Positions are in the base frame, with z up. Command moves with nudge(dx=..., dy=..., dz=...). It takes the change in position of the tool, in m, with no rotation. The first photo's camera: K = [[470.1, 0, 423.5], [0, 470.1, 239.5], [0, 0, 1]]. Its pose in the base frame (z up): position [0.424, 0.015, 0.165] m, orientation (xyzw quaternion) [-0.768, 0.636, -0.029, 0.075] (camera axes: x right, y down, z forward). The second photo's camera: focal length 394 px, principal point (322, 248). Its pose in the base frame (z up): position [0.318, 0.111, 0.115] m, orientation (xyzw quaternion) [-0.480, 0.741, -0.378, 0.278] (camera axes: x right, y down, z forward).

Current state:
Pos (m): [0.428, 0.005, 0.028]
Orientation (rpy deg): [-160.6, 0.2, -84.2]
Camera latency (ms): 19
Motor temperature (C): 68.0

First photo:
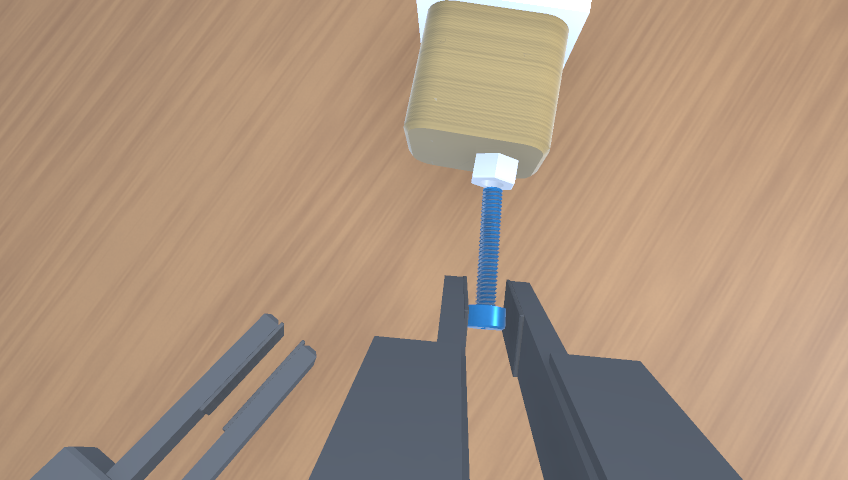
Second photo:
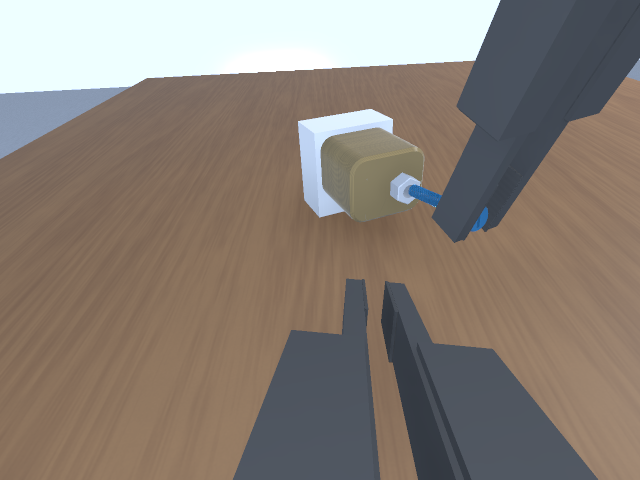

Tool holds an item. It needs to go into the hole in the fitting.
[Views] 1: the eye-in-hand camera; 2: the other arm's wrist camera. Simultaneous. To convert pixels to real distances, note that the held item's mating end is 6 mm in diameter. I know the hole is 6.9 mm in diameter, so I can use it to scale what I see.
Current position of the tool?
[0.428, 0.005, 0.028]
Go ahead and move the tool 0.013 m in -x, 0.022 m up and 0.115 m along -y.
nudge(dx=-0.013, dy=-0.115, dz=0.022)
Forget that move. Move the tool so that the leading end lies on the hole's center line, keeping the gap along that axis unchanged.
nudge(dx=0.000, dy=0.000, dz=-0.002)
